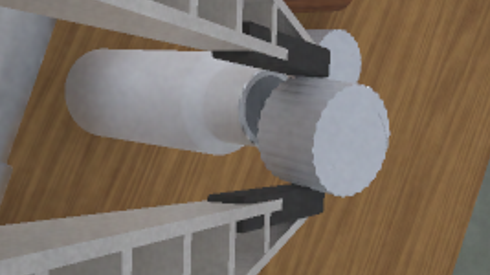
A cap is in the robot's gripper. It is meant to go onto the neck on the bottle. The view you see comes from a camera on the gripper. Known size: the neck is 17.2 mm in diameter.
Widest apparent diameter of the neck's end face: 80 px
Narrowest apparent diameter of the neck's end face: 60 px
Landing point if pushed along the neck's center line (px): [269, 125]

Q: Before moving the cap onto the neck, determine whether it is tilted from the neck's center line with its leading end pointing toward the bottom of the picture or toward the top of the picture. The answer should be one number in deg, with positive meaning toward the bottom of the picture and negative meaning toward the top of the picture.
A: -4

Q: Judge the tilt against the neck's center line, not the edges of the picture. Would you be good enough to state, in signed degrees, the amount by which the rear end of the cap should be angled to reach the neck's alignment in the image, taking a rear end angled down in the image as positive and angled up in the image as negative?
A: -4°
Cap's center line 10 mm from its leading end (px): [332, 136]
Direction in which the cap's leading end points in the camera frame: [-0.74, -0.21, 0.63]
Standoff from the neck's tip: 9 mm
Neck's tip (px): [270, 108]
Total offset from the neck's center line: 4 mm
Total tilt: 4°
